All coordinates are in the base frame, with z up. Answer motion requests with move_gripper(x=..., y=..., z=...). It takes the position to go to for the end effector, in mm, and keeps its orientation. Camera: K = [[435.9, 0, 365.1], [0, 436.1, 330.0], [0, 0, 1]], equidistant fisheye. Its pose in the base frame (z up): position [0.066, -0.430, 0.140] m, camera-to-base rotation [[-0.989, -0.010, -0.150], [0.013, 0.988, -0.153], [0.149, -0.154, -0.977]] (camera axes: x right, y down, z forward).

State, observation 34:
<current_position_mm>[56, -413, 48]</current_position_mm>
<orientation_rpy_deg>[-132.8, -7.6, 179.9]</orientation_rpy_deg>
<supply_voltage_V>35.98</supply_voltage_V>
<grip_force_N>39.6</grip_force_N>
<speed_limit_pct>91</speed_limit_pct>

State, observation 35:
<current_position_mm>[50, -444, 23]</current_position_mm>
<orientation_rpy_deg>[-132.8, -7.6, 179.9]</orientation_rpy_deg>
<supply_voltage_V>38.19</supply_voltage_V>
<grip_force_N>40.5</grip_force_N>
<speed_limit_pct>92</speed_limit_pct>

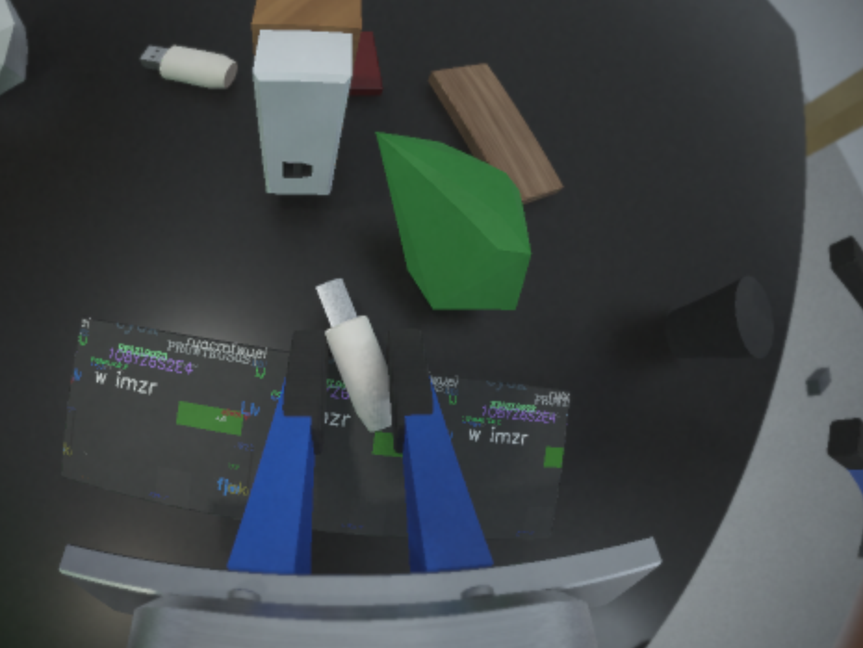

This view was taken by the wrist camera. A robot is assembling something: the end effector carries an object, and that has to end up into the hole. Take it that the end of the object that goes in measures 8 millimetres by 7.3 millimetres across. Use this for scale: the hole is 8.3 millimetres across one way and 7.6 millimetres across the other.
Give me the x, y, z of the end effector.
[50, -444, 23]

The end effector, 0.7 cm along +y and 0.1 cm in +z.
move_gripper(x=50, y=-437, z=24)
